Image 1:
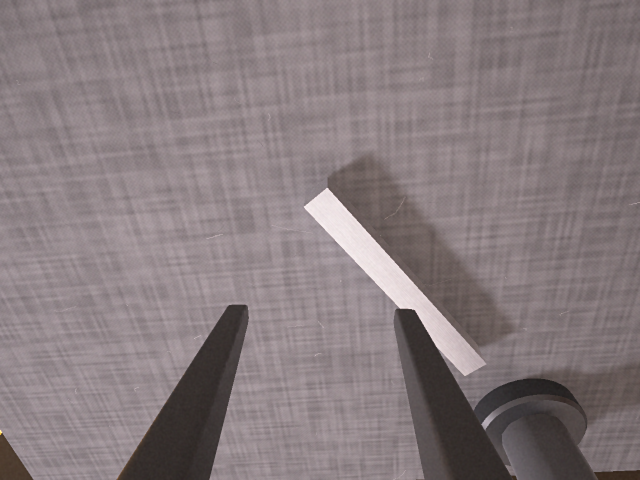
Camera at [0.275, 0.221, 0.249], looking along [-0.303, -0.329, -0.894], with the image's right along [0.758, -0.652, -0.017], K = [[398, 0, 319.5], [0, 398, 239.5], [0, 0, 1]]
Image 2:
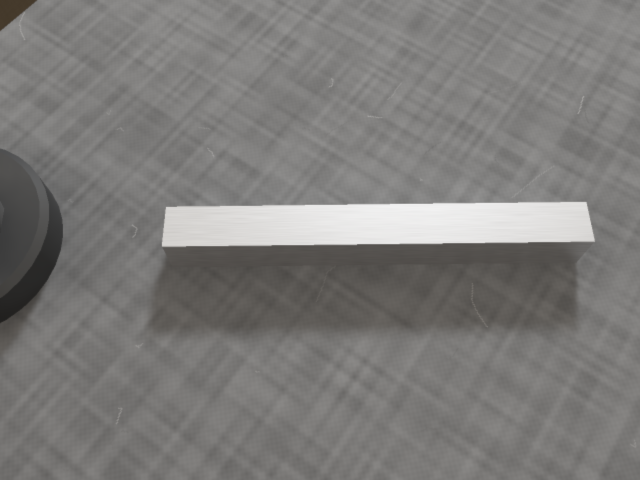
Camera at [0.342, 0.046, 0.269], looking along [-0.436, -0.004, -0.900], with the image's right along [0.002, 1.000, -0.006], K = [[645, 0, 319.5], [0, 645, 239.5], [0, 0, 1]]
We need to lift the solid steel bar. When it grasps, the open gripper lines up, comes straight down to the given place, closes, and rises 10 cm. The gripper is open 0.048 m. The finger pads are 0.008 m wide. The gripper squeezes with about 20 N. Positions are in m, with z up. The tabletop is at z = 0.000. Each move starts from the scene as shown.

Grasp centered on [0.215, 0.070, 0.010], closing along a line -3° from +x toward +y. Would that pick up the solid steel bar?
Yes.

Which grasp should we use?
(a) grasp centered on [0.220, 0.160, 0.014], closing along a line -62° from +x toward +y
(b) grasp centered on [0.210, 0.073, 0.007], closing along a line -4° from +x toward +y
(b)

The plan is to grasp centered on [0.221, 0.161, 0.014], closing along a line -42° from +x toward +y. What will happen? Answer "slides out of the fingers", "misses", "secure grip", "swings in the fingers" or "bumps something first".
slides out of the fingers

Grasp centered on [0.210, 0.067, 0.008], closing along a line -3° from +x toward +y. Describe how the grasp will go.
It's held firmly, and lifts cleanly.
